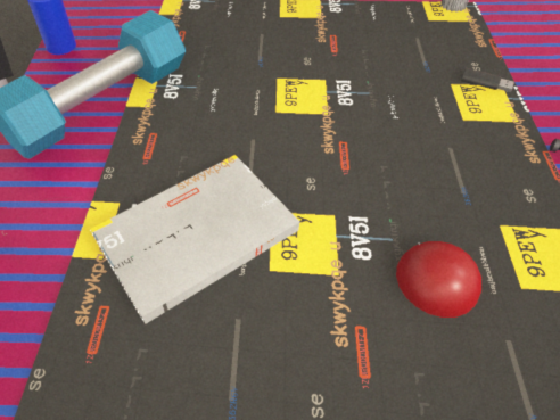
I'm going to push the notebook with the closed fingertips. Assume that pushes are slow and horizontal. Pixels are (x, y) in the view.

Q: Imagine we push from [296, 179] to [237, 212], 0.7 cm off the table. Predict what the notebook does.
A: It slides along with almost no turn.
